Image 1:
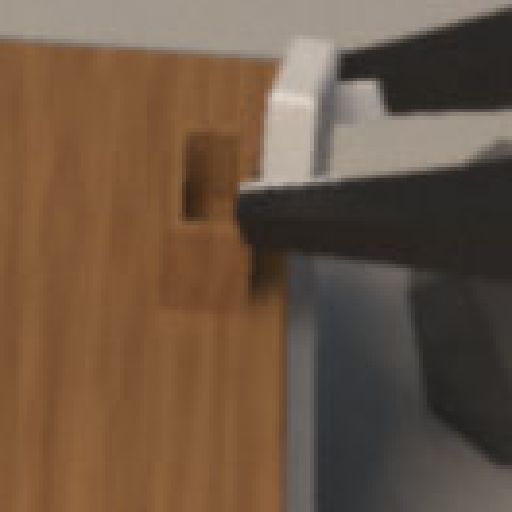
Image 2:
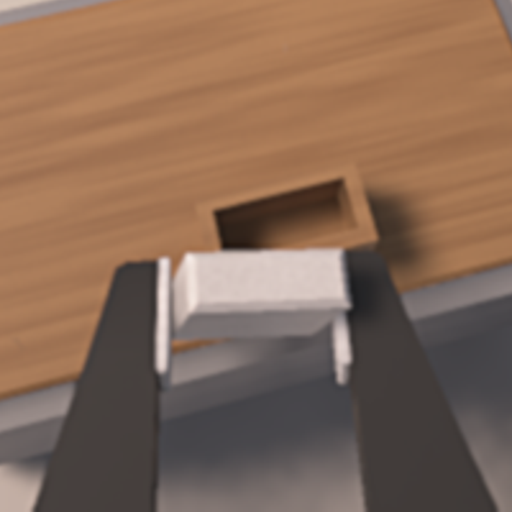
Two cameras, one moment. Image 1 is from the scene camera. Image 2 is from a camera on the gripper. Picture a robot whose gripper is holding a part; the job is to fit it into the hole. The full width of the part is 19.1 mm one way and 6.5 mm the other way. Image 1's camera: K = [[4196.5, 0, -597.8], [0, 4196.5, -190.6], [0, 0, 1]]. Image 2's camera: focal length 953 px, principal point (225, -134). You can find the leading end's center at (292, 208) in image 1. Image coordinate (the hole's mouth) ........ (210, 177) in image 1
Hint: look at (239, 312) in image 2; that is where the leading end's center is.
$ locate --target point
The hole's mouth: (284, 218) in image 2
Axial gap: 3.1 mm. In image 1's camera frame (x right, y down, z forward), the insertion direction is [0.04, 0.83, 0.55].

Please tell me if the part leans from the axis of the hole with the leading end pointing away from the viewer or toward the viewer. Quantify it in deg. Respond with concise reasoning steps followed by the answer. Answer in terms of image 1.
If it were straight, the part would be seen about 52° from end-on
It's seen about 62° from end-on
Its rear end leans 62 - 52 = 10° away from the viewer, so its leading end points toward the viewer
Final answer: 10° toward
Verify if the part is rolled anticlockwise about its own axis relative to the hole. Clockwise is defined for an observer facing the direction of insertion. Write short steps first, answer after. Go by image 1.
Across its leading end, its midline runs from (274, 205) to (310, 211)
Matched to the hole, that would run from (274, 207) to (310, 210)
So it's rolled about 10° clockwise
Final answer: no
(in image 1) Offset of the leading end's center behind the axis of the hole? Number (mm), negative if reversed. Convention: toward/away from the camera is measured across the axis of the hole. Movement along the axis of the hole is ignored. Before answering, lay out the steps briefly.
Image 1: leading end at (292, 208), hole at (210, 177)
Image 2: leading end at (239, 312), hole at (284, 218)
Let g be the gap along the axis, d the offset away from image 1's camera, and s the offset to the right in image 1
s ≈ 11.3 mm
In image 1 it looks -3.1 mm out along the axis: 0.79 g + 0.62 d - 0.01 s = -3.1
In image 2 it looks -4.8 mm across the axis (right is positive): 0.95 d + 0.33 s = -4.8
Solving: g = 3.3 mm, d = -9.0 mm
Final answer: -9.0
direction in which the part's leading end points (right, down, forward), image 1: [0.00, 0.92, 0.39]
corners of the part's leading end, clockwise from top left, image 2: (175, 295), (300, 291), (303, 329), (176, 334)
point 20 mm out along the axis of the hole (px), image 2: (288, 183)
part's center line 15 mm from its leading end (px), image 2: (259, 289)
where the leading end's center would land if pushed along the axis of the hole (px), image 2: (240, 315)
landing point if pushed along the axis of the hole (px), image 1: (290, 226)
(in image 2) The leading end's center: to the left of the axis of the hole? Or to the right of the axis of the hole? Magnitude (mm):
6.6 mm left
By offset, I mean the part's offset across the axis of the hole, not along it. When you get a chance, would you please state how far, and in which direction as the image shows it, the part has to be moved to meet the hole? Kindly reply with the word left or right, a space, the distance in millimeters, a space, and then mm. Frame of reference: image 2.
right 6.6 mm
